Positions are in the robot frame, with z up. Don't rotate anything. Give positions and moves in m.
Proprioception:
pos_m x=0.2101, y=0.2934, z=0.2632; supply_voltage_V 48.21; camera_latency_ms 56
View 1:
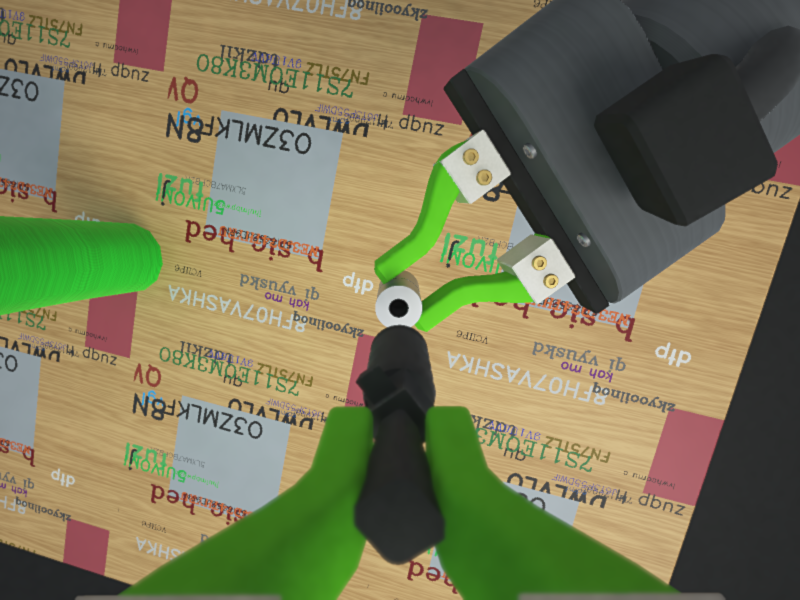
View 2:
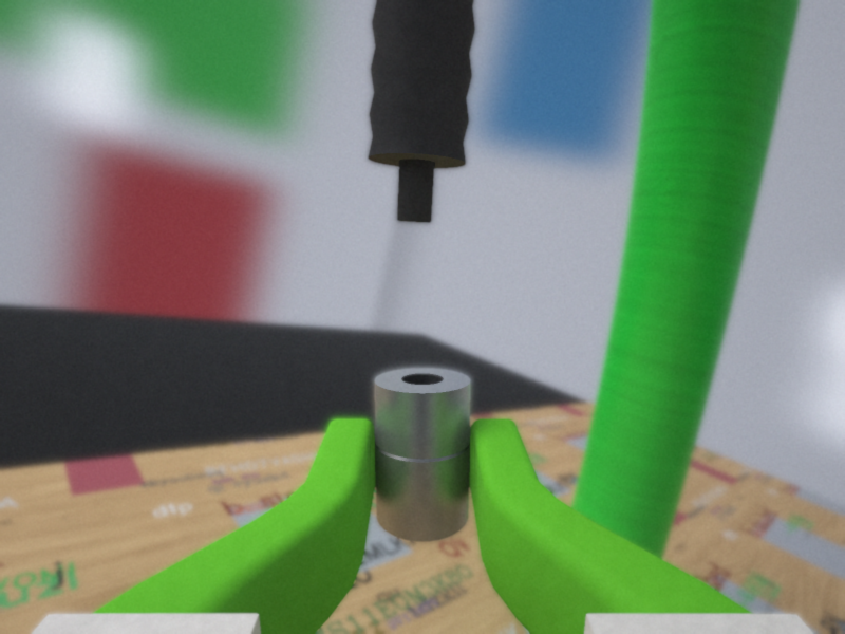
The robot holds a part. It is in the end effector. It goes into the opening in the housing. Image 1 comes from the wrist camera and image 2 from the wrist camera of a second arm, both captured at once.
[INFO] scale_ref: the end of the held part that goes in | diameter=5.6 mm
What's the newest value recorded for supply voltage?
48.21 V

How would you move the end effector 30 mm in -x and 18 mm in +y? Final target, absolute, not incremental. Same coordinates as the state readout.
x=0.1801, y=0.3114, z=0.2632
